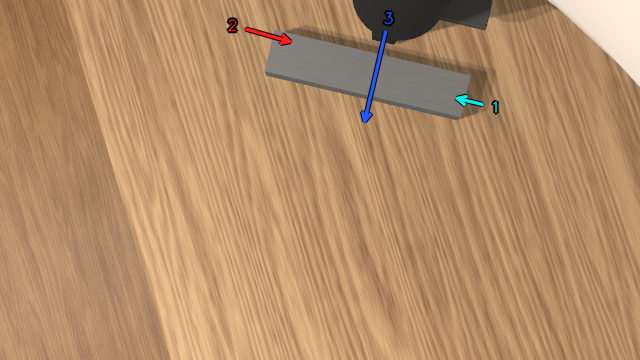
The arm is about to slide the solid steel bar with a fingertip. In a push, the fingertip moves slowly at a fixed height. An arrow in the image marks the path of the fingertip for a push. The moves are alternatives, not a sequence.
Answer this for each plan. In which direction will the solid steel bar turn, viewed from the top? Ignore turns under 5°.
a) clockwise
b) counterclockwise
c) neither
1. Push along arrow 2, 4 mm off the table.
c
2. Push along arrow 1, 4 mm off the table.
c
